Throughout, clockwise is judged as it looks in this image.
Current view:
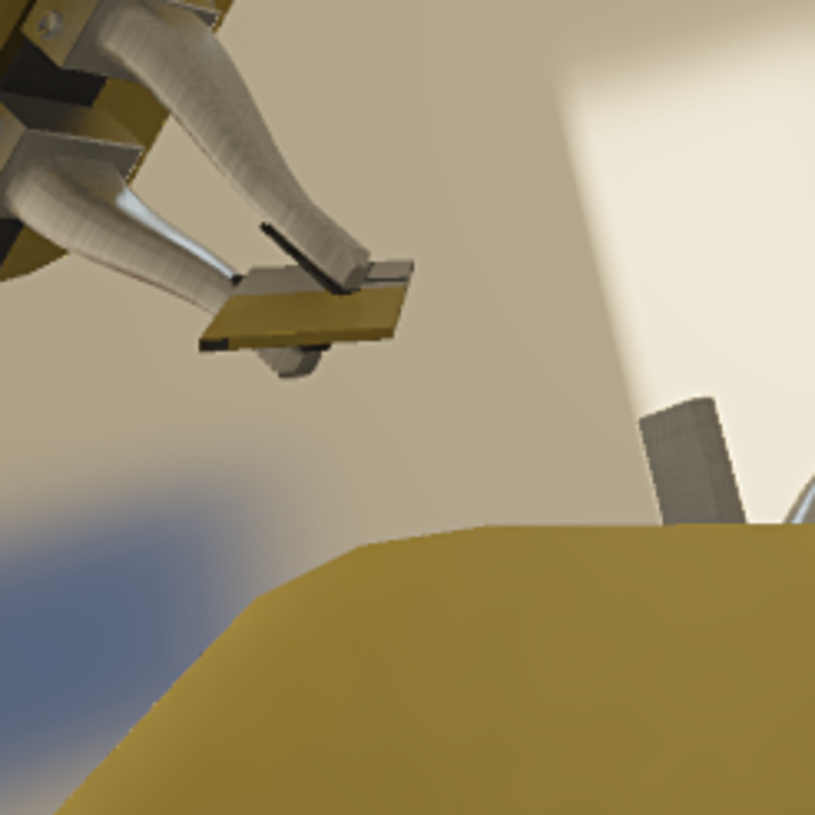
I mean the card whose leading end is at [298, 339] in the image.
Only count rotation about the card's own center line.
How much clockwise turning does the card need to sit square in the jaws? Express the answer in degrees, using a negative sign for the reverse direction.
27
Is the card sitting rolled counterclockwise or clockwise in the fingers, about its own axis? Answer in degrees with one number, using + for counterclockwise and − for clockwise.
27
